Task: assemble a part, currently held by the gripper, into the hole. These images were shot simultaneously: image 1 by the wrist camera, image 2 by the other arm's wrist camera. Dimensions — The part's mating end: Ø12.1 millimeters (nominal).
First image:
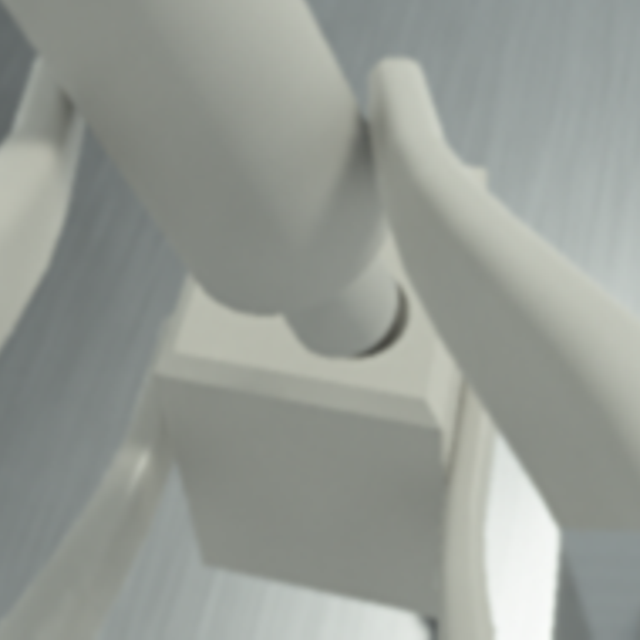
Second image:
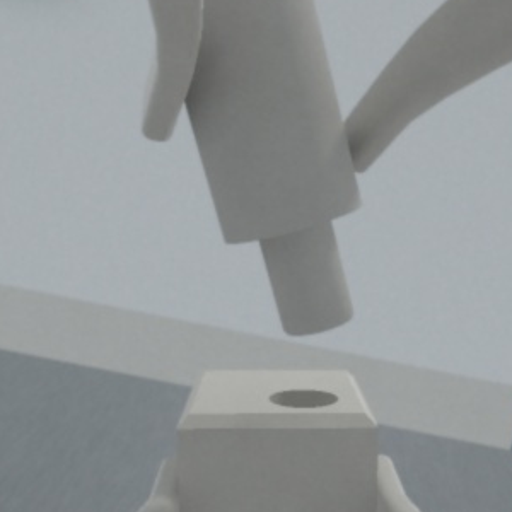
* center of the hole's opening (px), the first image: (355, 310)
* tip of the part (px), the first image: (345, 309)
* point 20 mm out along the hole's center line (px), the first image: (343, 203)
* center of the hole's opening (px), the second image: (303, 398)
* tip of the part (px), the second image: (319, 323)
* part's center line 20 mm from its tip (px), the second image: (288, 206)
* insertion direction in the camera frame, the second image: [0.01, 0.98, 0.19]
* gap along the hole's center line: 15.6 mm
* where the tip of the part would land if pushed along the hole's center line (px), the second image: (318, 414)
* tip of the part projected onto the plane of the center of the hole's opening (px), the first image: (355, 391)
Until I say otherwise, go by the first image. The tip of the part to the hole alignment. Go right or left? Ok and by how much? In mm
1.1 mm right
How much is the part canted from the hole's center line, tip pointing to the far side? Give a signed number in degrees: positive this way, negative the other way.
0
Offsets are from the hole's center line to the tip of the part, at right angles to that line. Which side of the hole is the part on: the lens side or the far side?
the lens side
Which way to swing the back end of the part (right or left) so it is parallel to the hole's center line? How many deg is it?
16° right
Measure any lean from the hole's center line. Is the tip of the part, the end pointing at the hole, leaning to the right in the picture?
Yes
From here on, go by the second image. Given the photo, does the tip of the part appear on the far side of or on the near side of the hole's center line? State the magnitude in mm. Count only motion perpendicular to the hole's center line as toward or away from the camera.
10.2 mm to the near side
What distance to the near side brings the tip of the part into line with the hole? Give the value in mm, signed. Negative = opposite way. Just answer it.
-10.2
